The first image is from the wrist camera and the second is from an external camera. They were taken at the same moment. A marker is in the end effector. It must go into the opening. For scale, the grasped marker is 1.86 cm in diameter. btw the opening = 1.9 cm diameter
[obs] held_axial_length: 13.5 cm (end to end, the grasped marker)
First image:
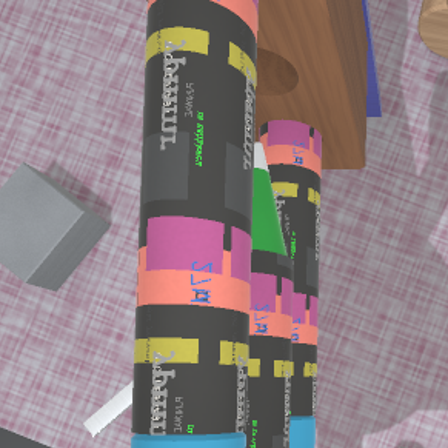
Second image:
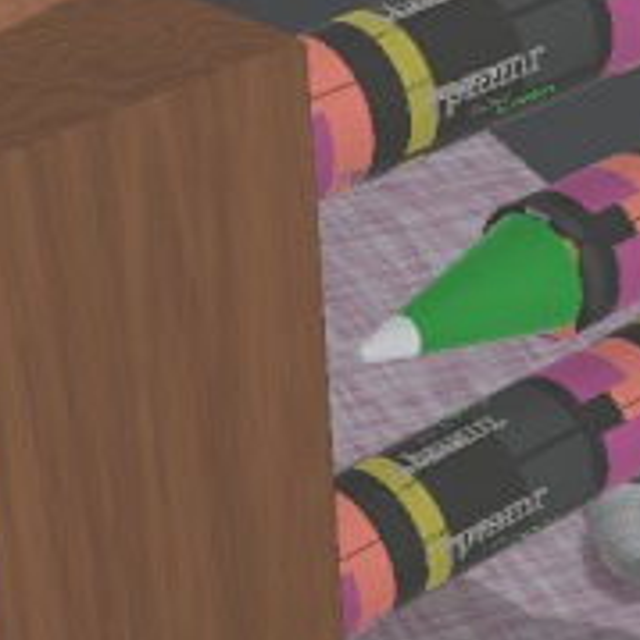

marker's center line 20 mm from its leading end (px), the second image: [480, 298]
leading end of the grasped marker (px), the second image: [359, 357]
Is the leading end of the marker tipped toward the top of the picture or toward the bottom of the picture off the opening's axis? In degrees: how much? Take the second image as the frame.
0°
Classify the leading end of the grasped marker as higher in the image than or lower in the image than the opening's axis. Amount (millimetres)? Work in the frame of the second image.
3 mm lower
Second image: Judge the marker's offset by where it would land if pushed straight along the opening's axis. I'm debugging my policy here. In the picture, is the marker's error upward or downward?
Downward
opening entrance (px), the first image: [259, 73]
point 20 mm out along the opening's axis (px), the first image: [256, 152]
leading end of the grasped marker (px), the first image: [258, 143]
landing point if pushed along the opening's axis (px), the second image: [252, 408]
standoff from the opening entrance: 16 mm
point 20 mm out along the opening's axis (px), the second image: [377, 324]
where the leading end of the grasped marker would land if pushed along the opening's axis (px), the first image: [260, 80]
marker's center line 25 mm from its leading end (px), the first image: [255, 242]
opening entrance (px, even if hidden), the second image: [247, 386]
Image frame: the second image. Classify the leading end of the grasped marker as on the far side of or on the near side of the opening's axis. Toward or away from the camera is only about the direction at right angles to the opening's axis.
far side
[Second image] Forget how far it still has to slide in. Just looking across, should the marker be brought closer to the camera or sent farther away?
closer
